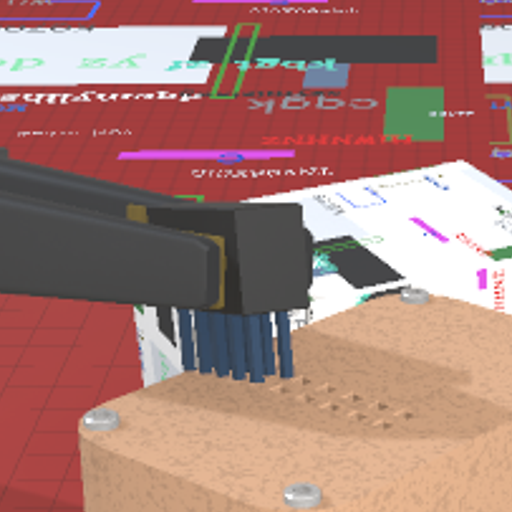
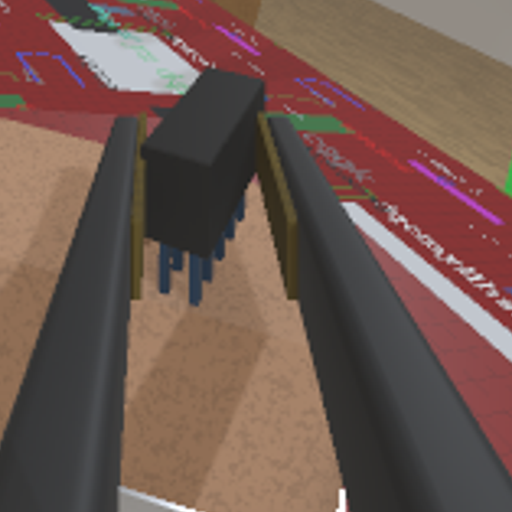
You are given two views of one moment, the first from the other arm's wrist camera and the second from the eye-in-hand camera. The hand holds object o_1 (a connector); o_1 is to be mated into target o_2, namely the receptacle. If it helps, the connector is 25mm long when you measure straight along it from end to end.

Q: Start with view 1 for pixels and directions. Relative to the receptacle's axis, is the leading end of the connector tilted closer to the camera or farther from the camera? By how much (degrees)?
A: 14 degrees closer
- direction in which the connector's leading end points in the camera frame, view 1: [0.04, 0.97, 0.25]

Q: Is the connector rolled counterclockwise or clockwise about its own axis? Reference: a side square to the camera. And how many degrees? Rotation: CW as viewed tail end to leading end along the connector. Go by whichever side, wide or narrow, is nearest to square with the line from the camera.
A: 29 degrees counterclockwise
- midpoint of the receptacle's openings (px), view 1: [342, 401]
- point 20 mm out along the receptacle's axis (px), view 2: [186, 108]

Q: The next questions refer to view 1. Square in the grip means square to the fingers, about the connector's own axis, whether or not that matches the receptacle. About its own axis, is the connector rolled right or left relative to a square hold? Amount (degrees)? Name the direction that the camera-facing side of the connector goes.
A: 25 degrees left

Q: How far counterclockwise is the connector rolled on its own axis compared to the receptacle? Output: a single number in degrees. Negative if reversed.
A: -16
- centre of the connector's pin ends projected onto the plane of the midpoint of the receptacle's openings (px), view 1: [237, 392]
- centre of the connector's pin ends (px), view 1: [237, 374]
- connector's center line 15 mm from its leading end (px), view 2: [206, 167]
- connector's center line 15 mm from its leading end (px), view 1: [228, 274]
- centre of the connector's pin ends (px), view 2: [204, 251]
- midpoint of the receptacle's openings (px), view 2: [166, 216]

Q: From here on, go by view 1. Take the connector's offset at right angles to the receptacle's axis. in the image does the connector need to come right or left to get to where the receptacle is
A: right

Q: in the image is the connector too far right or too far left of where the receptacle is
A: too far left

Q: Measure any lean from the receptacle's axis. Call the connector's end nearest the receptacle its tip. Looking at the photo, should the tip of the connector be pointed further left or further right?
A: It should be pointed further left.

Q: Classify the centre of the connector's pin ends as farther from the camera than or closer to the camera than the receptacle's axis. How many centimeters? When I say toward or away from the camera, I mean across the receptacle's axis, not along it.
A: 0.36 cm farther

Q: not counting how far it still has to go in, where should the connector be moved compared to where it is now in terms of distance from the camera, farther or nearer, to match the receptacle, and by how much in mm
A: nearer, 3.6 mm
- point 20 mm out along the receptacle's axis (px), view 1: [342, 275]
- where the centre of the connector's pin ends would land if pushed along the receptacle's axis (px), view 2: [201, 269]
